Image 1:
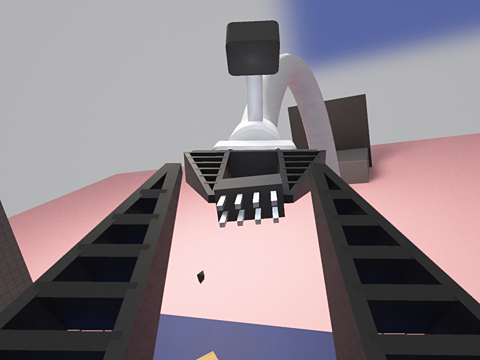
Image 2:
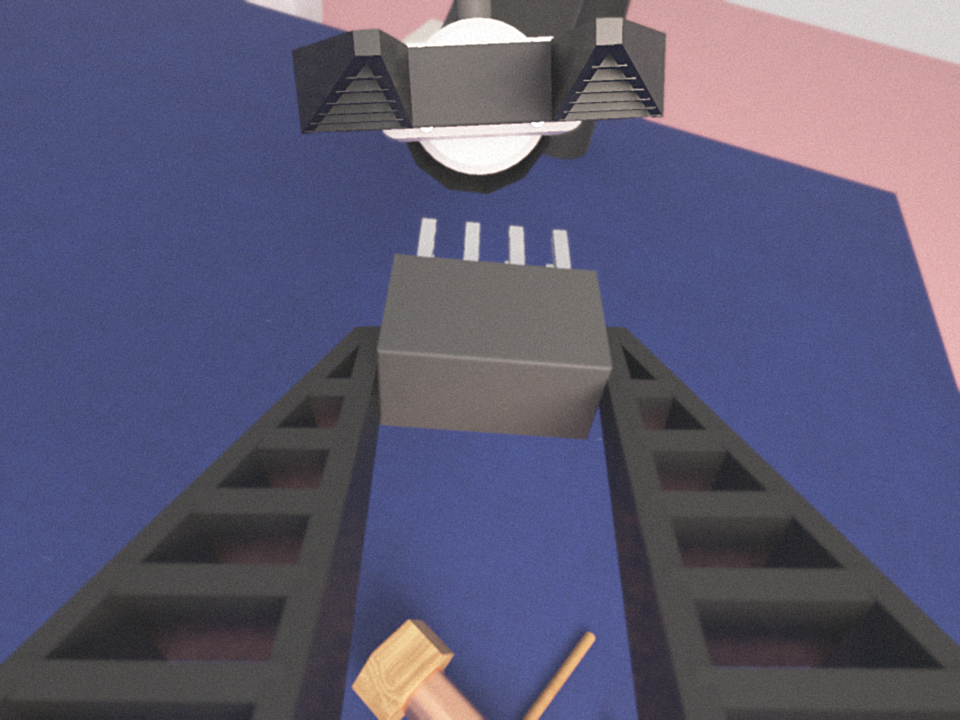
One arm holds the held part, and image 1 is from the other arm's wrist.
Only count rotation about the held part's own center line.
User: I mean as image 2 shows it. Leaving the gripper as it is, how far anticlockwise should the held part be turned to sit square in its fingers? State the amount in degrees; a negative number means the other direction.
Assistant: 5.6
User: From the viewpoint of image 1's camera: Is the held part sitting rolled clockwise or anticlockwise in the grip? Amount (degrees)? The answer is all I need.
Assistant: Anticlockwise, 5.6°
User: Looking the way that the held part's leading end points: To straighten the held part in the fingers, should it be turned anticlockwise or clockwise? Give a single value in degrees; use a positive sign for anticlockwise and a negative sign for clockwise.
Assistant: 5.6
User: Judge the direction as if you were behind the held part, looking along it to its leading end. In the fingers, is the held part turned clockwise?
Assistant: Yes
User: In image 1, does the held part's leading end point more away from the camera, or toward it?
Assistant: Toward
